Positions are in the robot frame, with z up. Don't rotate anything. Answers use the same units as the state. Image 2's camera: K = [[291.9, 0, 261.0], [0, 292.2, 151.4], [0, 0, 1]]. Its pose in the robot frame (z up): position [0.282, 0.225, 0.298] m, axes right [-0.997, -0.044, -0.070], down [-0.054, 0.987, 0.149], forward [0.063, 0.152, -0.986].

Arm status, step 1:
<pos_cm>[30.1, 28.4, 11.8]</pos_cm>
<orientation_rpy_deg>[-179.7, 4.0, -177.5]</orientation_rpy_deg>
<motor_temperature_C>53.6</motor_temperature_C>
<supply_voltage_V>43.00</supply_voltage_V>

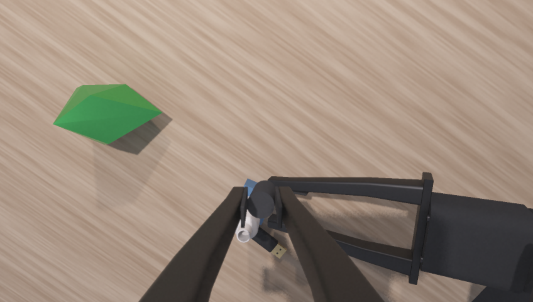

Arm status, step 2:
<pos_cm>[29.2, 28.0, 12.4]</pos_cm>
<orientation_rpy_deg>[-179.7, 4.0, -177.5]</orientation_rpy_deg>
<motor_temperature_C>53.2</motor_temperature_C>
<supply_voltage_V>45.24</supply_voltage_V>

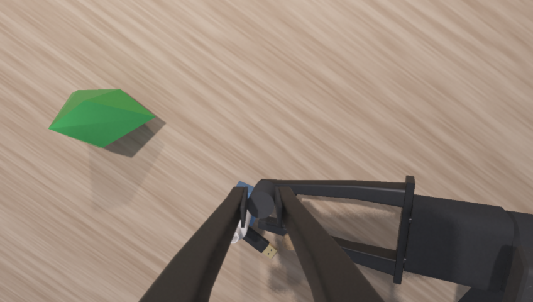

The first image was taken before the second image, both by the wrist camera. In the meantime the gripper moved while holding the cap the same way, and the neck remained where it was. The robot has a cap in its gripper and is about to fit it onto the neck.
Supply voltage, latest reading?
45.24 V
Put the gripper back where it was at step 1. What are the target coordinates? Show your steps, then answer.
Now at [29.2, 28.0, 12.4]
Move by [0.9, 0.4, -0.6]
x: 29.2 + 0.9 = 30.1
y: 28.0 + 0.4 = 28.4
z: 12.4 - 0.6 = 11.8
Final answer: [30.1, 28.4, 11.8]
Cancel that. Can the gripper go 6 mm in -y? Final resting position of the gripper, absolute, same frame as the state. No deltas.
[29.2, 27.4, 12.4]
